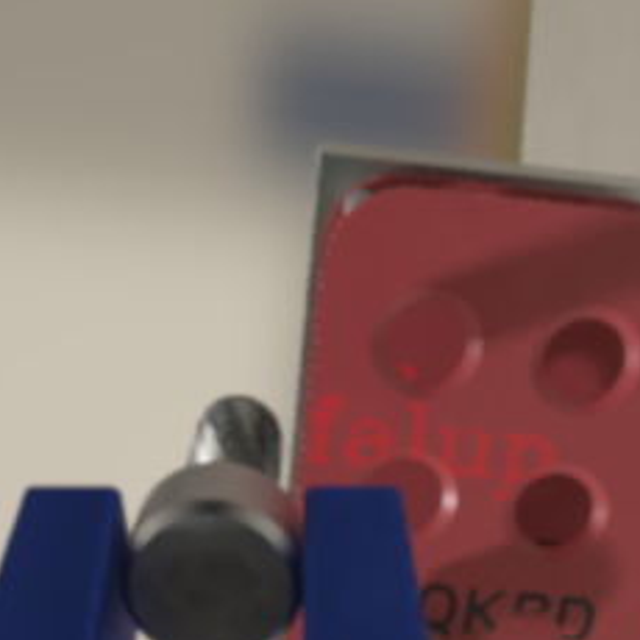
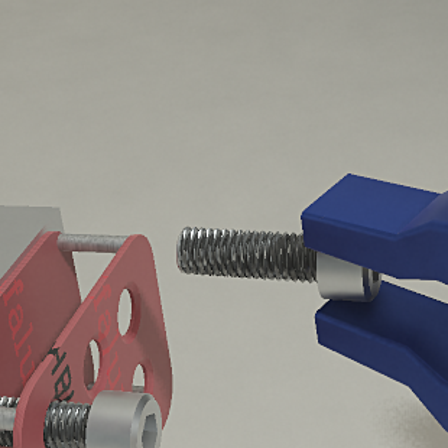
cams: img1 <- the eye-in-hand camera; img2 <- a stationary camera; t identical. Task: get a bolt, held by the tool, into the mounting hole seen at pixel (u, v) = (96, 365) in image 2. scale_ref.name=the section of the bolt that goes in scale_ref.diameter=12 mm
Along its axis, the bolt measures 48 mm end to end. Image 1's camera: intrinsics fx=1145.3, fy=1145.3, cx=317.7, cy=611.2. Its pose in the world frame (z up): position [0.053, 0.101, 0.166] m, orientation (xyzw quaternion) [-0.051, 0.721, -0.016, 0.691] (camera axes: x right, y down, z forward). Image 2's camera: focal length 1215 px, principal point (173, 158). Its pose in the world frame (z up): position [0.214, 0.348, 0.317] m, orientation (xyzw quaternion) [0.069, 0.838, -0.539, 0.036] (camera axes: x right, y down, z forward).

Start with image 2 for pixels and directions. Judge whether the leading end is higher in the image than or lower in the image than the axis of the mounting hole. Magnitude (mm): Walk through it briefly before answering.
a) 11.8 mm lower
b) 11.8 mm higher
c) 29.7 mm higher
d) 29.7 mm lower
Leading end at (184, 250), mounting hole at (96, 365)
Gap along the axis ≈ 22.2 mm
Pushed straight in, it lands at (100, 246)
Its miss has a component of 118.9 px toward the top of the picture
Scale that way ≈ 4.0 px/mm
Offset = 118.9 / 4.0 = 29.7 mm
Answer: c

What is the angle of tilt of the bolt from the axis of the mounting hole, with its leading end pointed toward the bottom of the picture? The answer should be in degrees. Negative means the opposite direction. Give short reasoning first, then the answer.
Leading end at (184, 250)
30 mm back along its center line: (301, 257)
If it were straight, that would be at (303, 255)
The difference has a component of 2.8 px toward the bottom of the picture
At about 4.21 px/mm, that's 2.8 / 4.21 = 0.7 mm
Its rear end leans asin(0.7 / 30) = 1° that way, so its leading end points toward the top of the picture
Answer: -1
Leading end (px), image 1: (240, 435)
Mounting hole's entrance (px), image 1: (404, 498)
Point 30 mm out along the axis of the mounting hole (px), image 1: (419, 572)
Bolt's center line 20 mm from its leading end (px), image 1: (230, 488)
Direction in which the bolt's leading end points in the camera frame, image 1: [0.00, -0.46, 0.89]
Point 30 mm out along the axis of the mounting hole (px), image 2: (210, 374)
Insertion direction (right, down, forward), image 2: [-0.94, -0.01, 0.33]
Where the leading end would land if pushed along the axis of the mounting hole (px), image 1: (248, 393)
